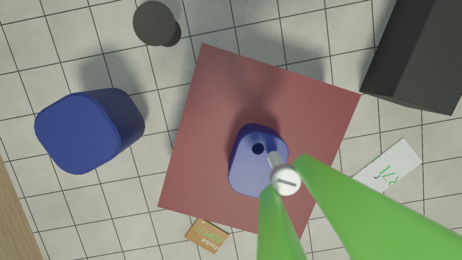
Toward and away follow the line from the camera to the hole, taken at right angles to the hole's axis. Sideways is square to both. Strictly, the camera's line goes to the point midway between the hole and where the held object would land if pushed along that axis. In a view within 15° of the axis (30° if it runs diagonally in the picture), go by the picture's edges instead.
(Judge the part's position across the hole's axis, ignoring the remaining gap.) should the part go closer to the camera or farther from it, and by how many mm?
closer to the camera, 5 mm
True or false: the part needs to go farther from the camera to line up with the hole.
False
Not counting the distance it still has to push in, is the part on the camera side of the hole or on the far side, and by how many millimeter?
On the far side, 5 mm.
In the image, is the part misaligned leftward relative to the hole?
No
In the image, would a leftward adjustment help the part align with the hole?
Yes
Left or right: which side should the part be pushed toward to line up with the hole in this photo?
left
